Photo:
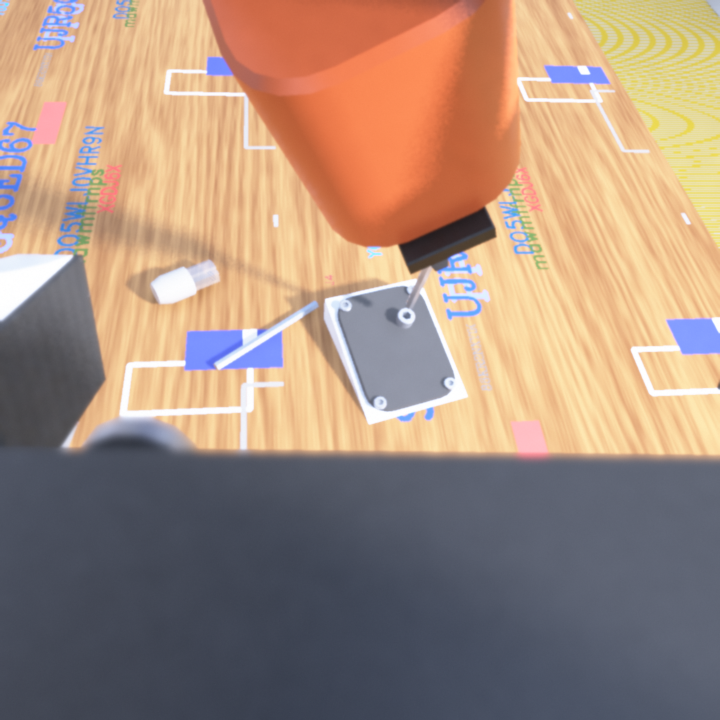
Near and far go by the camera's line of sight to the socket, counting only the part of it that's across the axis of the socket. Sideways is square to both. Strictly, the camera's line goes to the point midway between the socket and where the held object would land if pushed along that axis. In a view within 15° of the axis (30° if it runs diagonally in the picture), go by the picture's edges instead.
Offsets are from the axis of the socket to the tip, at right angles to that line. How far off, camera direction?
1.1 mm too close to the camera.

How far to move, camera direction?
1.1 mm away from the camera.

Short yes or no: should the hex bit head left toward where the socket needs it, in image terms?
No

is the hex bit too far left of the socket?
yes

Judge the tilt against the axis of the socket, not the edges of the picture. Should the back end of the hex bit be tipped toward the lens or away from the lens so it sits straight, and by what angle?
Away from the lens, 2°

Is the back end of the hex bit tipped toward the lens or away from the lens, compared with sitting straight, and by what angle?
Toward the lens, 2°

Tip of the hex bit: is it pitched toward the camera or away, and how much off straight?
Away, 2°
